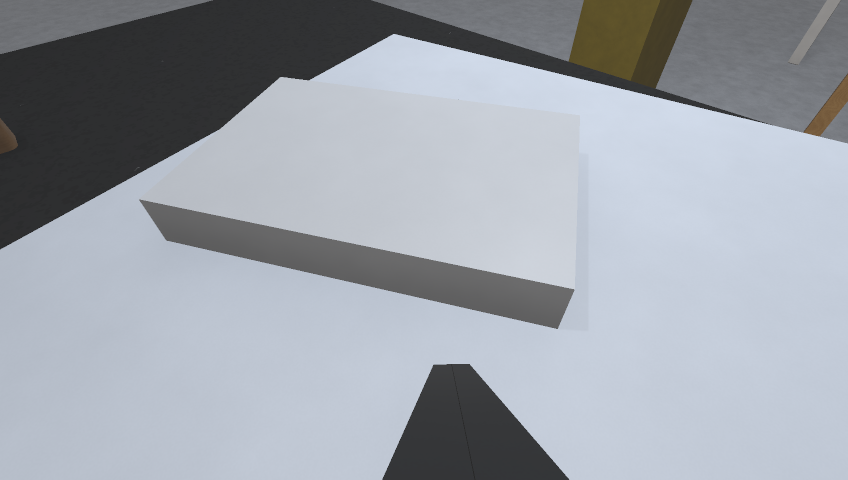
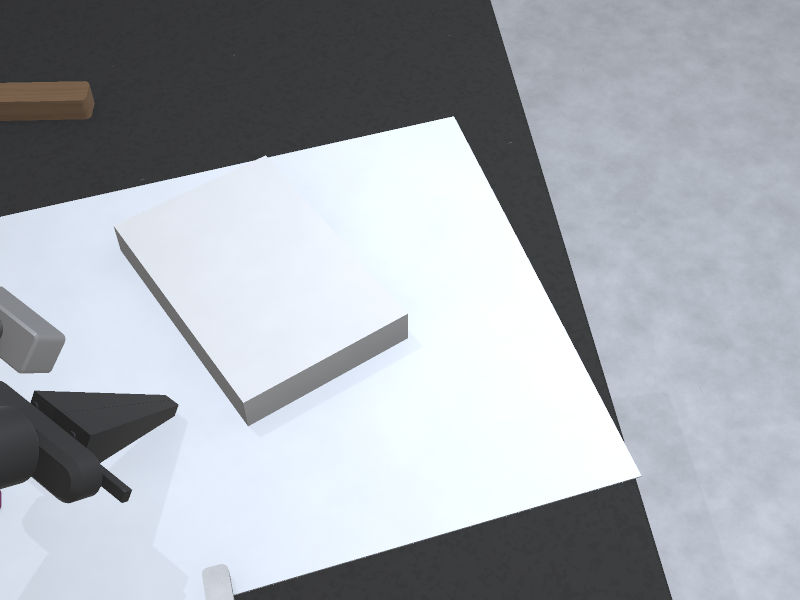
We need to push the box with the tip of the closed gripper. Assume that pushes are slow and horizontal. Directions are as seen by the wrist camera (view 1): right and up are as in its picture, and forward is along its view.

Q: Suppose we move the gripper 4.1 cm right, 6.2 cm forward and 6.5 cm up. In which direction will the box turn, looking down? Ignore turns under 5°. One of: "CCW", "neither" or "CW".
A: CCW
